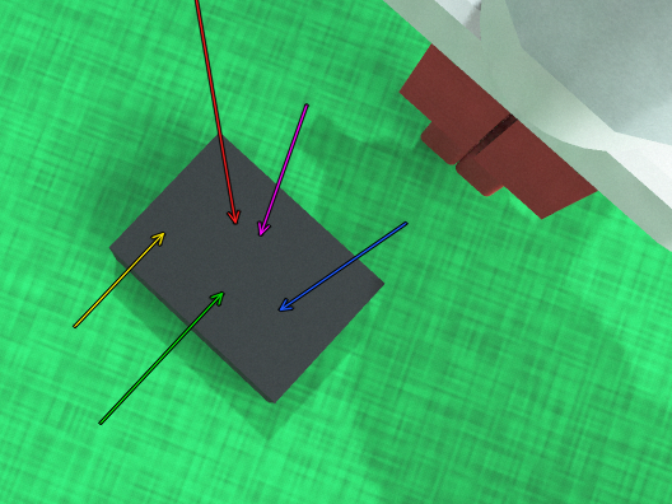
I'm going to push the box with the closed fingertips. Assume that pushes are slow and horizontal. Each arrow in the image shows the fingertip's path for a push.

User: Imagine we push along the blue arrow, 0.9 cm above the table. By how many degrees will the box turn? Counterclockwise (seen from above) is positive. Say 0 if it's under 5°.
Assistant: -20
